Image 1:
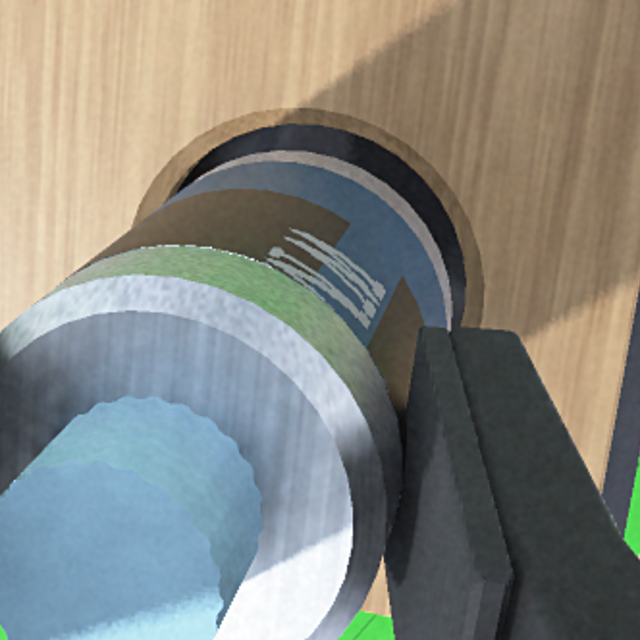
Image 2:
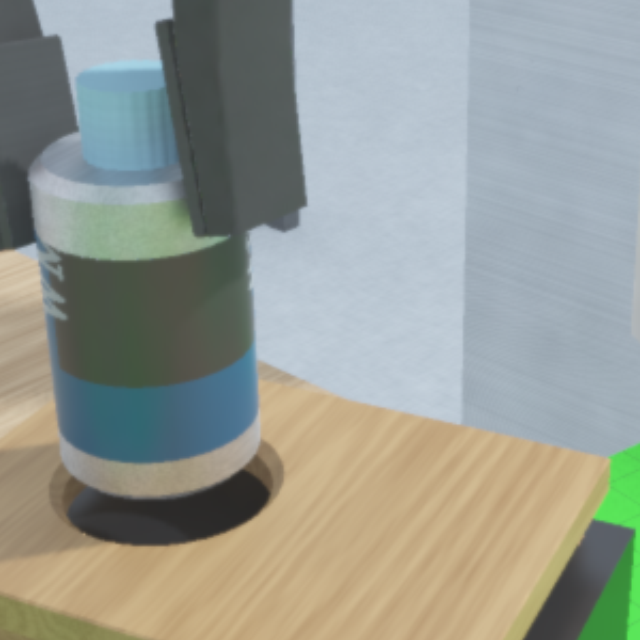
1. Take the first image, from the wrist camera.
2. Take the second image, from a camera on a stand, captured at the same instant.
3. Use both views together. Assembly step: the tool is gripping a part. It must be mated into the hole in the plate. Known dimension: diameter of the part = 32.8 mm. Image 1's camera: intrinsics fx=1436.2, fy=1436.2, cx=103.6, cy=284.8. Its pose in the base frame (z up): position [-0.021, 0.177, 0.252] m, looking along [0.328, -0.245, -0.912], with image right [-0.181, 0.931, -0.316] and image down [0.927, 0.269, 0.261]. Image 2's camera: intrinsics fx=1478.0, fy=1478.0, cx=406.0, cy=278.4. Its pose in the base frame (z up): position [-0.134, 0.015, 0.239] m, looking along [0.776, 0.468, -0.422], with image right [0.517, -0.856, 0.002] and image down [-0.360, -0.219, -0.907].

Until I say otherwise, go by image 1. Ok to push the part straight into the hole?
Yes. It's lined up and straight, so guide it straight in.
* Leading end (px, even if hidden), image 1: (293, 301)
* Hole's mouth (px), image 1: (297, 288)
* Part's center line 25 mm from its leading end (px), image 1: (239, 377)
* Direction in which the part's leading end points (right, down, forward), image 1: [0.31, -0.26, 0.91]
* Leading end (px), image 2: (162, 451)
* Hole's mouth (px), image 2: (167, 478)
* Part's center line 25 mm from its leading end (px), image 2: (151, 317)
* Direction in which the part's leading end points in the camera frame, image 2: [0.00, 0.91, 0.42]
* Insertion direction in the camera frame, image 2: [0.00, 0.91, 0.42]
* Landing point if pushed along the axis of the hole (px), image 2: (164, 477)
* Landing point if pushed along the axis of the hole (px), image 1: (302, 288)
